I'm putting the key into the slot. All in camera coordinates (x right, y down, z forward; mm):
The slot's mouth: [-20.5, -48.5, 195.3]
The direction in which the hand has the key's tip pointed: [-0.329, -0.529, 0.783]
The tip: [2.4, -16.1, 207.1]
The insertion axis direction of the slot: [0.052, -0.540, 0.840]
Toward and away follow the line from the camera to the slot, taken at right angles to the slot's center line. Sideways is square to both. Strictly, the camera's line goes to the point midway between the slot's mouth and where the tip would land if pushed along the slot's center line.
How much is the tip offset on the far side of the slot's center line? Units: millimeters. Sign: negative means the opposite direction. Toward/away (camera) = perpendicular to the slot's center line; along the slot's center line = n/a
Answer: 27.6
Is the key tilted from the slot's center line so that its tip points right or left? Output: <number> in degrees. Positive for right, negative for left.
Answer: -22
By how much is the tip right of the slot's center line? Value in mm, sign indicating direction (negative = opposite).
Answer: 30.2
